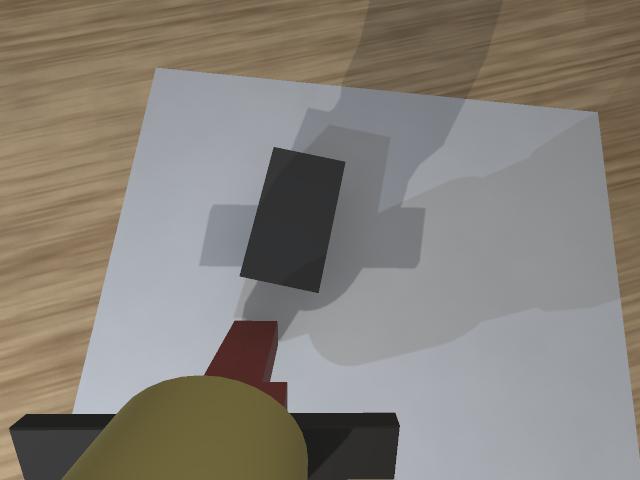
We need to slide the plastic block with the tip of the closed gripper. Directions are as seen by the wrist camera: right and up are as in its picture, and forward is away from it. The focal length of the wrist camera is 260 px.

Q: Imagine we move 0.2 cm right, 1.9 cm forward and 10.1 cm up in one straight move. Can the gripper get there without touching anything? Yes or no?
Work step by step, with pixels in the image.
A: Path of the gripper's tip: [256, 332] to [265, 175]
Height above the table: 0.5 cm to 0.5 cm
After 2.2 cm, a finger hits the plastic block at [279, 283].
Answer: No

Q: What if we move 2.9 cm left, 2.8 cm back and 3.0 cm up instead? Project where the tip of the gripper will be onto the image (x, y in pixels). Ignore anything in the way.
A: [185, 293]
